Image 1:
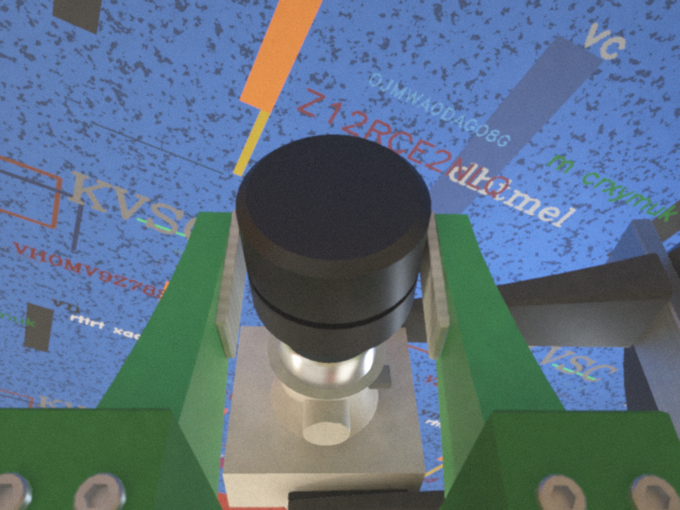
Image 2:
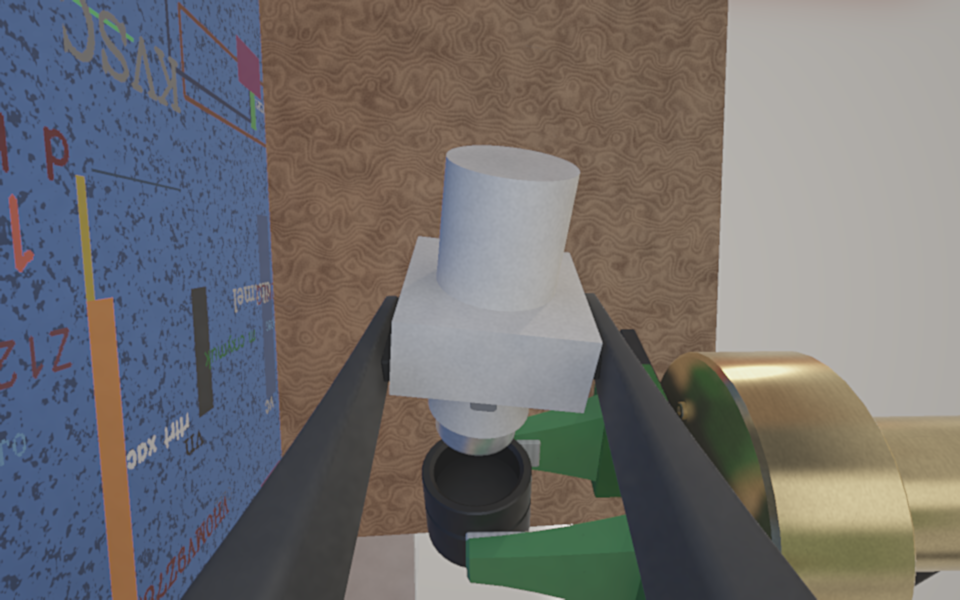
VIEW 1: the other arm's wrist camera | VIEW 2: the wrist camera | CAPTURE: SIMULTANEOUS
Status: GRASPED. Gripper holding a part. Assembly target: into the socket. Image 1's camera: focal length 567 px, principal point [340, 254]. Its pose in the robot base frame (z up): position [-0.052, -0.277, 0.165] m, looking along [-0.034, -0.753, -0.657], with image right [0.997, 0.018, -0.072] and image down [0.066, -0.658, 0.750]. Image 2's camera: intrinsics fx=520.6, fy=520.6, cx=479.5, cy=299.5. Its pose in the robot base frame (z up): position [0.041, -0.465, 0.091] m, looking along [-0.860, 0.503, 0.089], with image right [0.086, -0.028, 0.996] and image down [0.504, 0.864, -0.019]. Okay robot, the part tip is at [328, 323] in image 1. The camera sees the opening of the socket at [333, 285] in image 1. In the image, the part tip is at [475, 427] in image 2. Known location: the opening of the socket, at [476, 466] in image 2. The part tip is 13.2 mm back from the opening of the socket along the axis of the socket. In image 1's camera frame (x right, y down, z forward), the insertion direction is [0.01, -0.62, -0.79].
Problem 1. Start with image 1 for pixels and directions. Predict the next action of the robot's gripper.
Tilt the part's rear end 2.1 degrees right and 7.8 degrees away from the camera, pivoting on its tip. Then push it straight in.
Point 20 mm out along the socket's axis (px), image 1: [332, 340]
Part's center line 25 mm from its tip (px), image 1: [324, 392]
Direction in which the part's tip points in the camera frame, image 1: [0.05, -0.72, -0.69]
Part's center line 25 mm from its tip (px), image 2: [486, 345]
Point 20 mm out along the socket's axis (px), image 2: [474, 409]
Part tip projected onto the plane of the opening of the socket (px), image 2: [476, 463]
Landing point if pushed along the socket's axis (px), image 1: [328, 284]

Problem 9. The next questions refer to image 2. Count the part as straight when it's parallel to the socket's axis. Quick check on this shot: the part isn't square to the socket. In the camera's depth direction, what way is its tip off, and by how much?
Toward the camera, 1.9°
